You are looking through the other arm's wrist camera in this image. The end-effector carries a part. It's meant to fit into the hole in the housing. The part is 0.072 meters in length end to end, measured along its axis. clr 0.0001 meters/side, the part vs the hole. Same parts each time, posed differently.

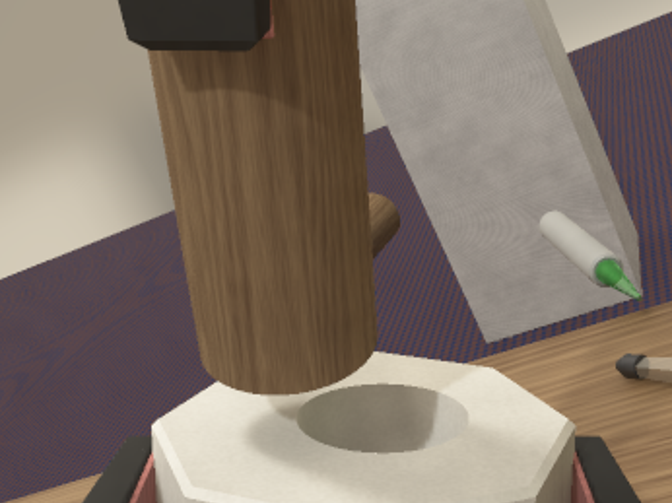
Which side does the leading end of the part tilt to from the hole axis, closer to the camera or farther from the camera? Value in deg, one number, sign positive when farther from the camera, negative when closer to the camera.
16
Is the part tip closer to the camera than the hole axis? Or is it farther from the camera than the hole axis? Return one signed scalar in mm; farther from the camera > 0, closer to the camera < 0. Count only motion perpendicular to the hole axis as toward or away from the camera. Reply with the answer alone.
-1.8

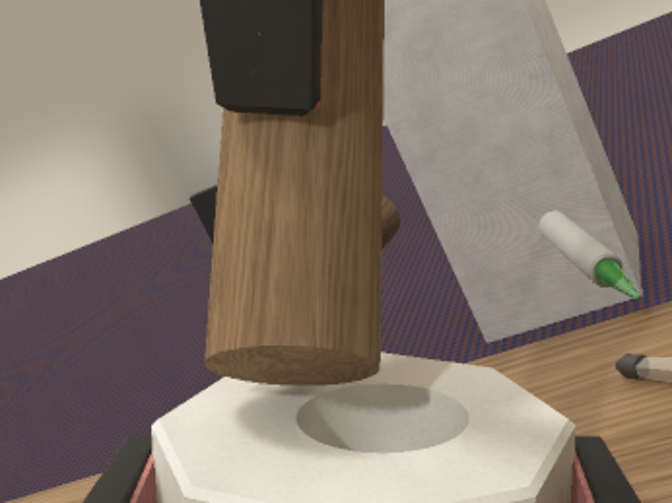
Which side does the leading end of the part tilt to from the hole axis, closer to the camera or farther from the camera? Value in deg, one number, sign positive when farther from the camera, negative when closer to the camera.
-34
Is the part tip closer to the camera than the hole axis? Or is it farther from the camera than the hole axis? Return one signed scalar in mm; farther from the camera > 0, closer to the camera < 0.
-0.1

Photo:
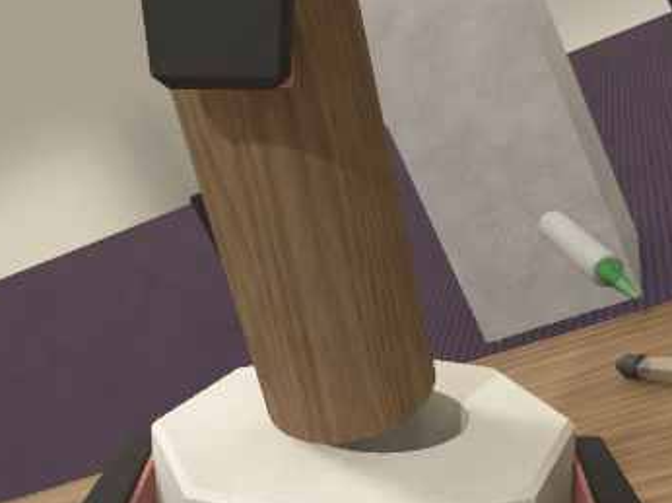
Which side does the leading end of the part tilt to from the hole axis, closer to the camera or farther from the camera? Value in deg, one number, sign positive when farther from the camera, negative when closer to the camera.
14
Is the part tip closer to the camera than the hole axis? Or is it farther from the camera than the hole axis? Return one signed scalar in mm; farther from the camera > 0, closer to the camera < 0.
1.1

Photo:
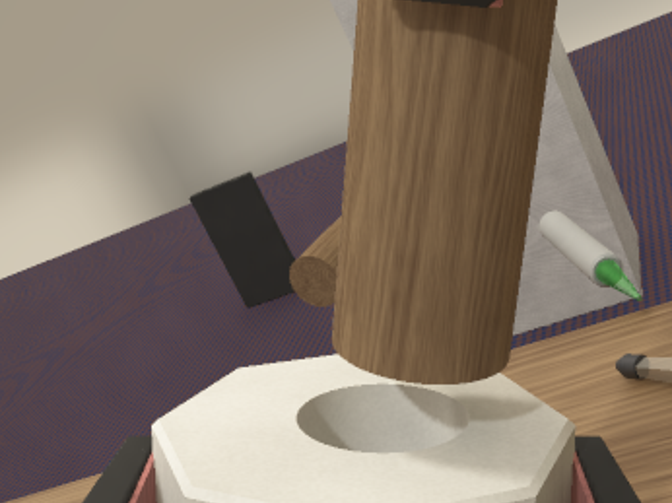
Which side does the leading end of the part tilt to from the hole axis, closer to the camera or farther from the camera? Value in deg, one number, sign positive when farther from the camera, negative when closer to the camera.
4
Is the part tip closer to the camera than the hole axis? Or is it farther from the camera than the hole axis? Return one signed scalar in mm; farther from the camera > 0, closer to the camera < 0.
-2.7

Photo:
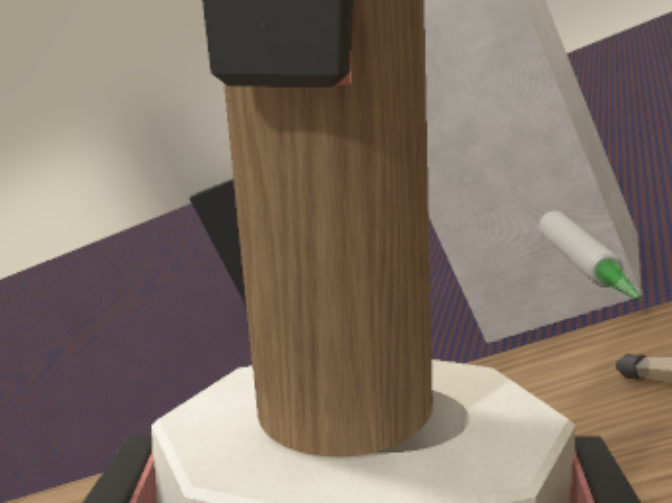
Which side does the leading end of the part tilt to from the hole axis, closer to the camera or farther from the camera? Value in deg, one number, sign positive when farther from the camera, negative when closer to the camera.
10
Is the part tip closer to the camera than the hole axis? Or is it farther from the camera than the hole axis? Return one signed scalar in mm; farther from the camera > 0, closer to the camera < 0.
-2.4

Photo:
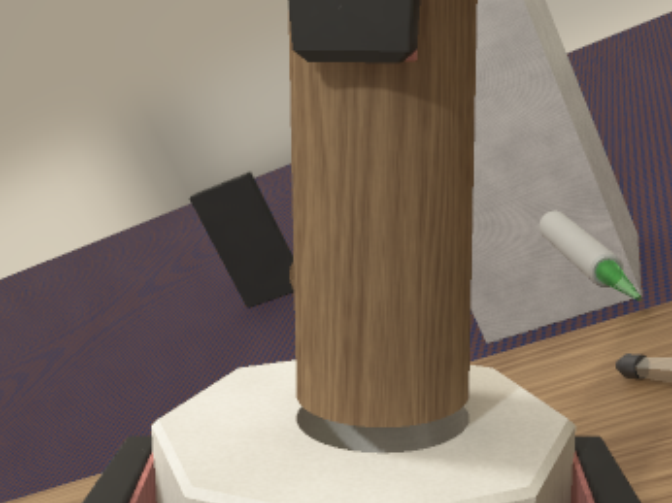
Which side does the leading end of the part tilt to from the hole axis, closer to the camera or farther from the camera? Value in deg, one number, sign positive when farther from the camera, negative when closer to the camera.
0
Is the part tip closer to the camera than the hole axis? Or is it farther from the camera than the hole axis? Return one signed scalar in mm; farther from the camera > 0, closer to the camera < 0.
0.0

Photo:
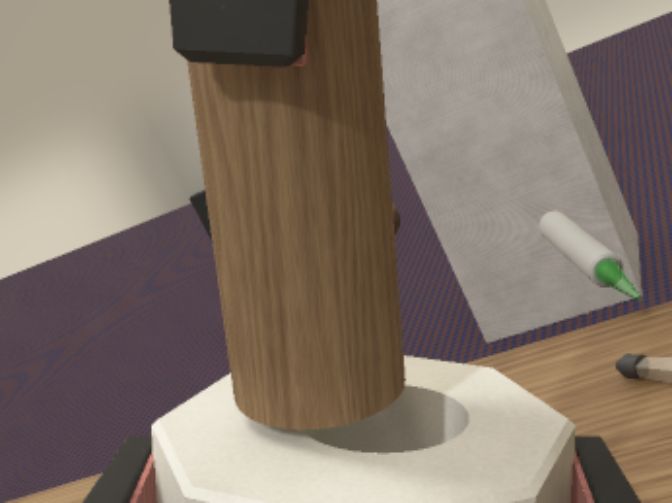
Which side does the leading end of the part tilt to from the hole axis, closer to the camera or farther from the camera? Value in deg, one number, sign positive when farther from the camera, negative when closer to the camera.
6
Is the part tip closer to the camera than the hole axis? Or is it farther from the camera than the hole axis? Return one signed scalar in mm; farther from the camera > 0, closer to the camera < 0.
1.6

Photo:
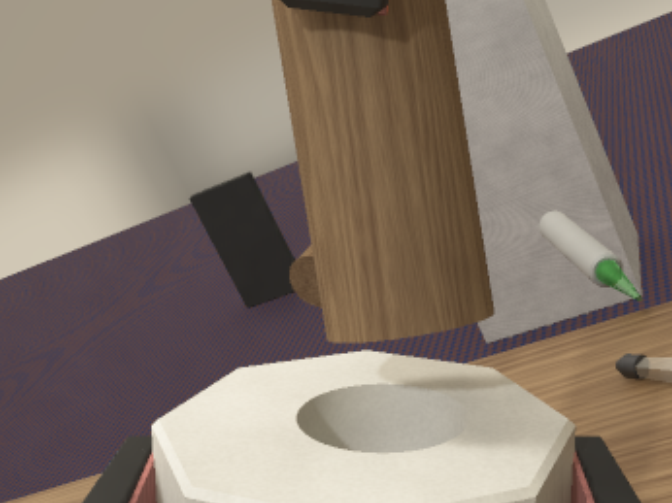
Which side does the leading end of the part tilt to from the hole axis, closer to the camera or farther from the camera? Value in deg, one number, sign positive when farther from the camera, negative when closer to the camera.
-11
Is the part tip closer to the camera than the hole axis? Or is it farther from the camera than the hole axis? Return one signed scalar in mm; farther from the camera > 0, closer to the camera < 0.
4.9
